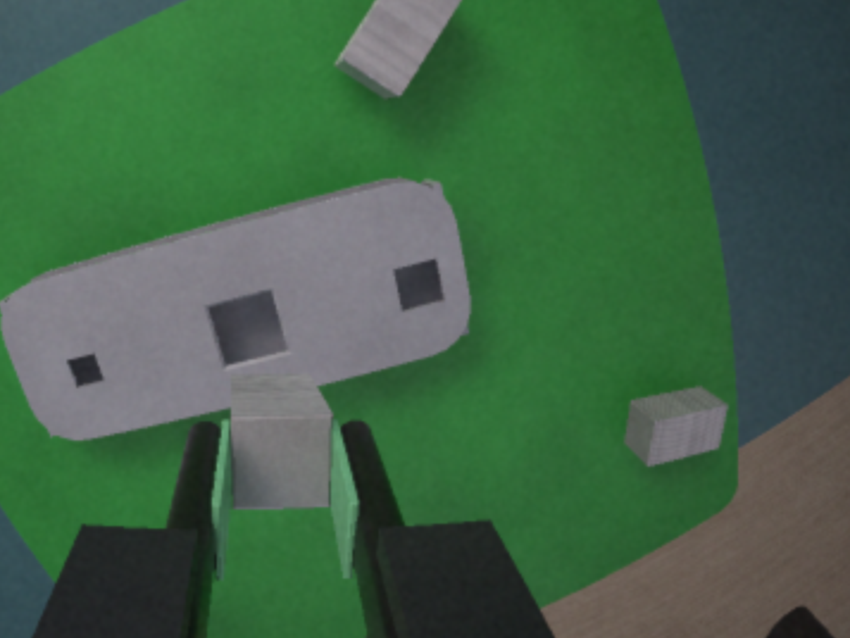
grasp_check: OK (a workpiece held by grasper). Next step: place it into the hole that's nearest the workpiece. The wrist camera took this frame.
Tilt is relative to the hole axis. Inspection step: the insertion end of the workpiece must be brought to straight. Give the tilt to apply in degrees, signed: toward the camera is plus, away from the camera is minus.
10°

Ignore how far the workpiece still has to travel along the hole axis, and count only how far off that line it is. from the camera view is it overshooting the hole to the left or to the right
to the right

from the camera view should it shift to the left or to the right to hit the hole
to the left

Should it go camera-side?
Yes.

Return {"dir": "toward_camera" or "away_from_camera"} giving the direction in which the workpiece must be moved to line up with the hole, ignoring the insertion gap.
{"dir": "toward_camera"}

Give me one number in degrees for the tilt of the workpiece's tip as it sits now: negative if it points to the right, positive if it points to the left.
+2°

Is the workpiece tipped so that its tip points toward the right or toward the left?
Its tip points toward the left.

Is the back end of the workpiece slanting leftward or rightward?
It slants rightward.

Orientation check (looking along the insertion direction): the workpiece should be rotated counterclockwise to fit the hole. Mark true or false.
True
